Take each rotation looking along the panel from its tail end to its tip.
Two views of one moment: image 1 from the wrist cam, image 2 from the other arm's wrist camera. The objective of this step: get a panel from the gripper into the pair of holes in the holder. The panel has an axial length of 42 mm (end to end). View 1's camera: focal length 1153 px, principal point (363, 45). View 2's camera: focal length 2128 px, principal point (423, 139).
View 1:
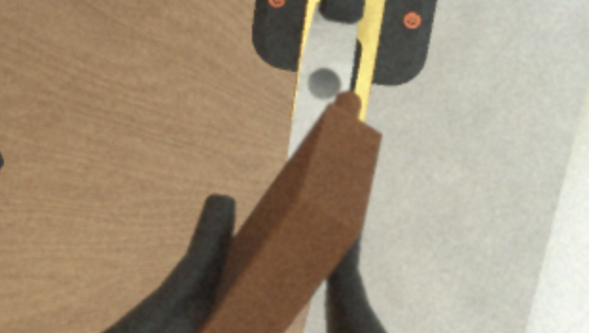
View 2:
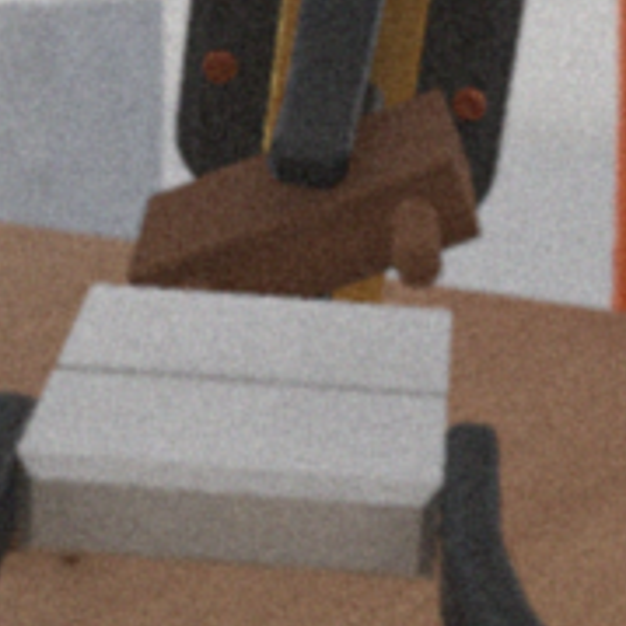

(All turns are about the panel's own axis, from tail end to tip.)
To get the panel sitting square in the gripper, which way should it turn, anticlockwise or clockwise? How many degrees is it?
anticlockwise, 29°
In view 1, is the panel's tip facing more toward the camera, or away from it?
away
